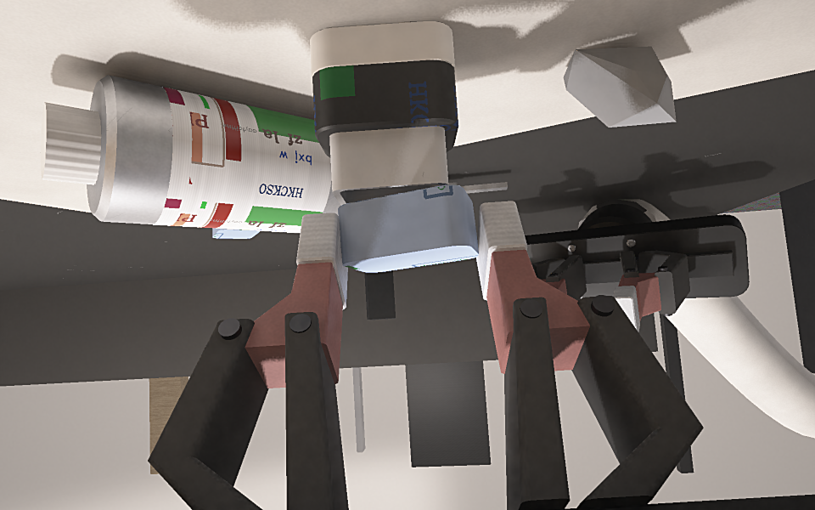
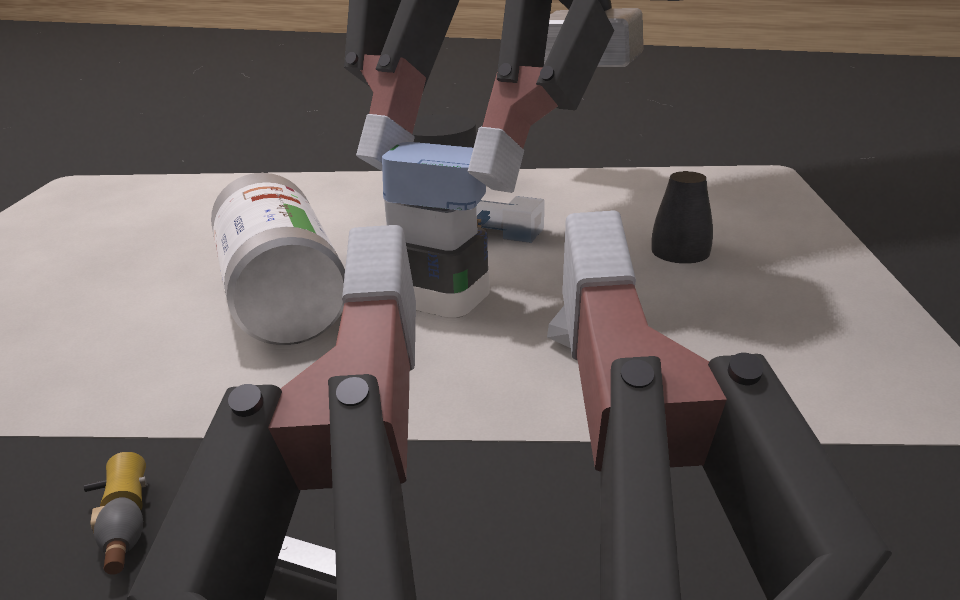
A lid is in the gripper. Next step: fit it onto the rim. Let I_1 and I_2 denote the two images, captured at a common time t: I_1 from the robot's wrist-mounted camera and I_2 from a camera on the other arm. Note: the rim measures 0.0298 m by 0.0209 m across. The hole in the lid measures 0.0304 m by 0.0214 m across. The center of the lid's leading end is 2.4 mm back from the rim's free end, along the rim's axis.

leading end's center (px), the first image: [407, 205]
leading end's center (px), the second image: [435, 195]
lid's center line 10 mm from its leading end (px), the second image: [435, 168]
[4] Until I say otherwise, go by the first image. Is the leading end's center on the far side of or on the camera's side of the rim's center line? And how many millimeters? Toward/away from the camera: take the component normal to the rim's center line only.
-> 2.4 mm to the far side
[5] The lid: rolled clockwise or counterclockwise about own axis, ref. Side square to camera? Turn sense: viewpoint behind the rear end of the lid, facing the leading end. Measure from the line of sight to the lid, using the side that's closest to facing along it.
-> counterclockwise
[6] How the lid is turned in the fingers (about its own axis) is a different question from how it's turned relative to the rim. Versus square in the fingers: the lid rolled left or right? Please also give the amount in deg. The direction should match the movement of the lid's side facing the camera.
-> 15° left
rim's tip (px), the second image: [430, 198]
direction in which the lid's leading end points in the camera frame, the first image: [-0.11, -0.98, 0.16]
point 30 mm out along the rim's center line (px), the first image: [398, 307]
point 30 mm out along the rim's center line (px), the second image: [424, 117]
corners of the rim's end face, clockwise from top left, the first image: [330, 190], [449, 182], [444, 200], [342, 207]
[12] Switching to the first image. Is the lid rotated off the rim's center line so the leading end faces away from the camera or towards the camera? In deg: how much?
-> 3° away
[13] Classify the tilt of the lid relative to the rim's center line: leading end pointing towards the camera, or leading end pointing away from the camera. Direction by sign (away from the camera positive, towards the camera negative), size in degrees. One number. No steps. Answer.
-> 3
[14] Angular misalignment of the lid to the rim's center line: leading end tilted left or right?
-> left
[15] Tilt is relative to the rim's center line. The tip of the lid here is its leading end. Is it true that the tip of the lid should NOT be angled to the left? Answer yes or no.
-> yes
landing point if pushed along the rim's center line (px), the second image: [435, 201]
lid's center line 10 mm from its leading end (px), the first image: [410, 241]
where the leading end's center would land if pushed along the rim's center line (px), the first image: [406, 196]
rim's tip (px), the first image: [391, 195]
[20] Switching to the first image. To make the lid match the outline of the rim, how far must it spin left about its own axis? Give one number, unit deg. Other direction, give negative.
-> -15
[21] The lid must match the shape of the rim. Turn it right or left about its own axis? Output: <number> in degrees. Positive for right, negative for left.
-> 15
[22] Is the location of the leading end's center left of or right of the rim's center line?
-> right
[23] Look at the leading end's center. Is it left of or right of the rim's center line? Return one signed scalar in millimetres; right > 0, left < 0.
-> 4.0
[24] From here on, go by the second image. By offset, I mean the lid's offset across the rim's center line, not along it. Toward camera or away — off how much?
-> 4.2 mm toward the camera.
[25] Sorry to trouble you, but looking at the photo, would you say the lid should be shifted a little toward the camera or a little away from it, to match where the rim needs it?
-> away
